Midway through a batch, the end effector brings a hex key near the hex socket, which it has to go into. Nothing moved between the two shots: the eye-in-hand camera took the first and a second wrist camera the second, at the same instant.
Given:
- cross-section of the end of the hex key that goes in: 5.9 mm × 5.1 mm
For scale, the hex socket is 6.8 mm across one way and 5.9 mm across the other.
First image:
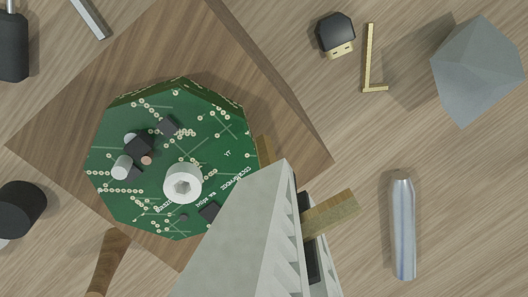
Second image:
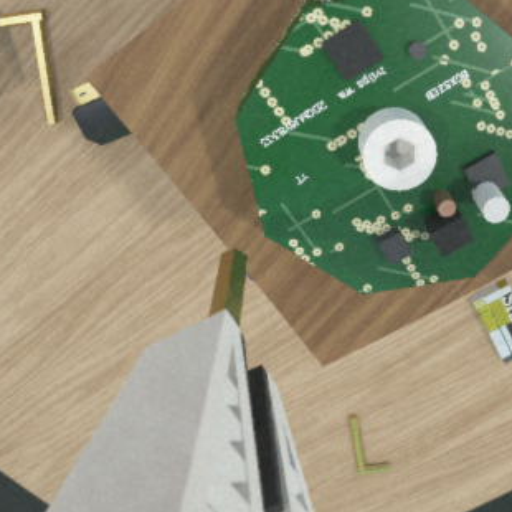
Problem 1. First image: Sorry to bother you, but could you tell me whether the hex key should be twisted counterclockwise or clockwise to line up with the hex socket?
Counterclockwise
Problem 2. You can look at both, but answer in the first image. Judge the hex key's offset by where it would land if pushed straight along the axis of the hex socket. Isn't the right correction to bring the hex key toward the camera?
No
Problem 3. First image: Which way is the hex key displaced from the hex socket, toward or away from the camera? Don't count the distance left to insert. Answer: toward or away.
toward
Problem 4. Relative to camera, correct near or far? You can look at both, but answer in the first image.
Far
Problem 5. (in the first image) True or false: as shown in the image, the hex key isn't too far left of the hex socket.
True
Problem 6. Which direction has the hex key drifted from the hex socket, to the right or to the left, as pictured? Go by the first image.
It has drifted to the right.
